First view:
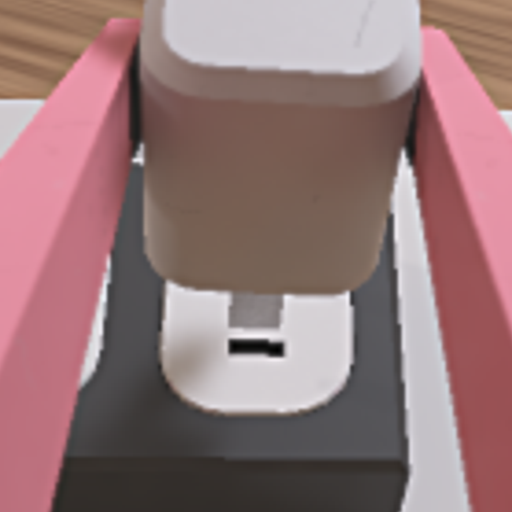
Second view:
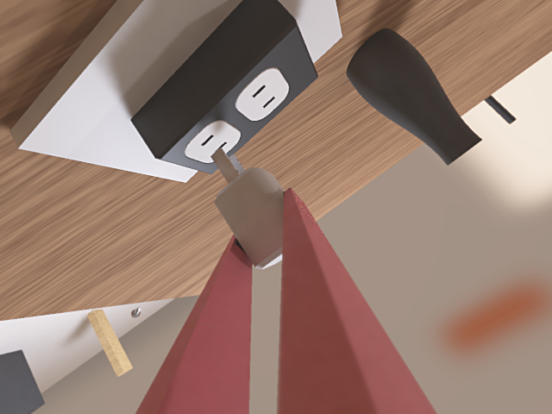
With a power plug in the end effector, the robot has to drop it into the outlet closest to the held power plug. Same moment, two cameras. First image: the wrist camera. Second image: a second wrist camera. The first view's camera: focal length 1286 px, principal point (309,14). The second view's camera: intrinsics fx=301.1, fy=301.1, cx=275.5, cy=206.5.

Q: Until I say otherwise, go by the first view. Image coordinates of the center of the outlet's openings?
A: (257,303)
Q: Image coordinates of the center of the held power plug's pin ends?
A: (255,279)
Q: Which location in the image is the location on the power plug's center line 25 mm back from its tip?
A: (267,160)
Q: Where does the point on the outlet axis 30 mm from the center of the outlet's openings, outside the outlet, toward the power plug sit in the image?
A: (262,167)
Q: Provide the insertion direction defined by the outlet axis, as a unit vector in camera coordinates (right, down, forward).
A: [-0.05, 0.68, 0.74]
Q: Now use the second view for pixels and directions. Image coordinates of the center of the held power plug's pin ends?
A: (222,154)
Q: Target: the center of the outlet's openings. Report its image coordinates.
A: (214,143)
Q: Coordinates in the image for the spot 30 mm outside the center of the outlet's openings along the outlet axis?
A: (249,192)
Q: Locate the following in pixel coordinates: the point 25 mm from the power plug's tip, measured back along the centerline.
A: (251,197)
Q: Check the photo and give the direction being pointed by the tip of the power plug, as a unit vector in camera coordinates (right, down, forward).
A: [-0.55, -0.80, 0.22]
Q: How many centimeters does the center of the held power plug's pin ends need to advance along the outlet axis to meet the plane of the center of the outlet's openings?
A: 0.76 cm
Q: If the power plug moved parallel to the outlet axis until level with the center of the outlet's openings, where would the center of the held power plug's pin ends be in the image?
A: (213,142)
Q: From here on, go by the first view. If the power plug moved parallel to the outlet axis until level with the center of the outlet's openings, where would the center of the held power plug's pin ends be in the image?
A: (254,310)
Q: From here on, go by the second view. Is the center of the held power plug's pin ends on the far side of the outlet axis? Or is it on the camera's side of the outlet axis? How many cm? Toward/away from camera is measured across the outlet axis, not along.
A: 0.11 cm to the camera's side
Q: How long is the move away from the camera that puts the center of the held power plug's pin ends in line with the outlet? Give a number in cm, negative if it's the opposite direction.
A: 0.11
